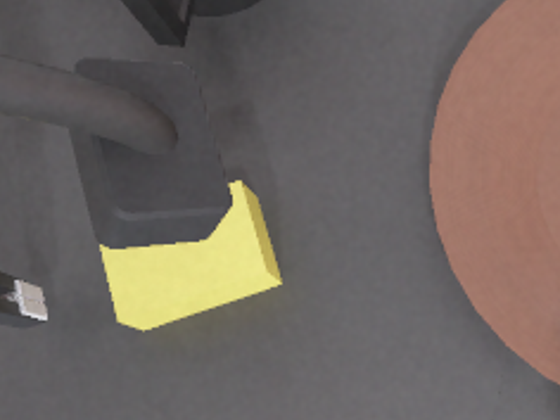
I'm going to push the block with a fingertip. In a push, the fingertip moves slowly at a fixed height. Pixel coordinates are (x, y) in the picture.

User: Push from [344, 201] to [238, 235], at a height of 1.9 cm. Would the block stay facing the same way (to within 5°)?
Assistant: Yes.
